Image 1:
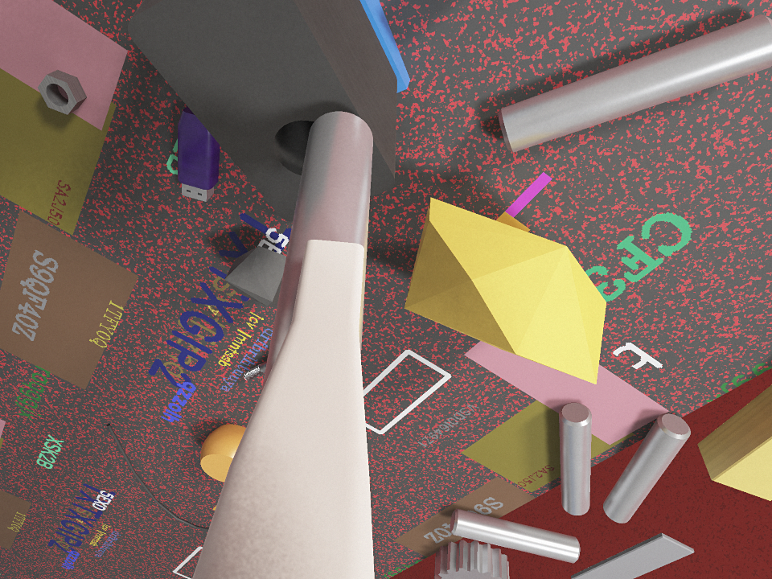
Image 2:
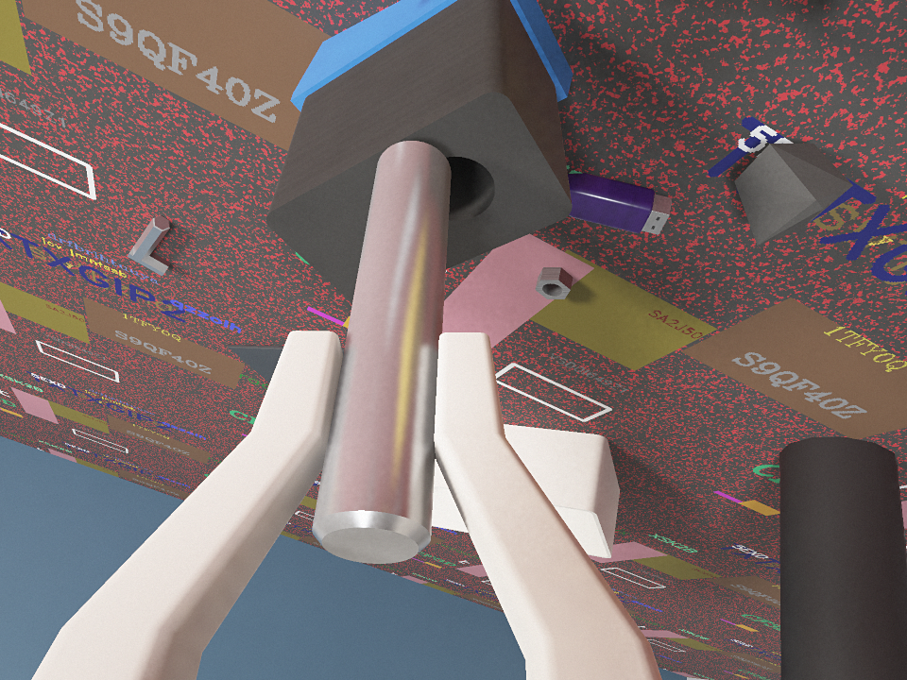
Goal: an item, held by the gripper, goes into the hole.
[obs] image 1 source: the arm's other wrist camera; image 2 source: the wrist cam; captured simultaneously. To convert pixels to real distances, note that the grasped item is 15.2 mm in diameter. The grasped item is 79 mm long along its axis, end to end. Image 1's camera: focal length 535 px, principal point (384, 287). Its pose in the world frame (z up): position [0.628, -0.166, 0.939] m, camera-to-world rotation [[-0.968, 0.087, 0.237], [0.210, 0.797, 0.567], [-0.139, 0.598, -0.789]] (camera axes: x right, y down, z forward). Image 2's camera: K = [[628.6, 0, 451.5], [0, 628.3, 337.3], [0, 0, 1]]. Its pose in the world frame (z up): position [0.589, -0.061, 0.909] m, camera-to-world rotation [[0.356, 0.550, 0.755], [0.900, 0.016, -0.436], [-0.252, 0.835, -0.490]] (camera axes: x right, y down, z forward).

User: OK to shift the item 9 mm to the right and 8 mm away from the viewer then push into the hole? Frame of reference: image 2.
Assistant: Yes. It's already straight, so go ahead.
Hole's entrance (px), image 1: (307, 150)
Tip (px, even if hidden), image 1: (341, 136)
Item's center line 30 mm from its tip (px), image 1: (331, 224)
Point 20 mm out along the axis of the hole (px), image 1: (297, 203)
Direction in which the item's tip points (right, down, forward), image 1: [0.02, -0.78, 0.63]
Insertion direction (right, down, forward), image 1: [0.03, -0.78, 0.63]
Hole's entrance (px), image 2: (455, 190)
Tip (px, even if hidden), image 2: (414, 168)
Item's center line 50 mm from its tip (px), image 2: (391, 363)
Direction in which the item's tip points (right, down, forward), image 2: [0.03, -0.78, 0.63]
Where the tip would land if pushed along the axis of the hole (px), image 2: (415, 156)
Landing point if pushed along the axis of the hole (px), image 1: (342, 126)
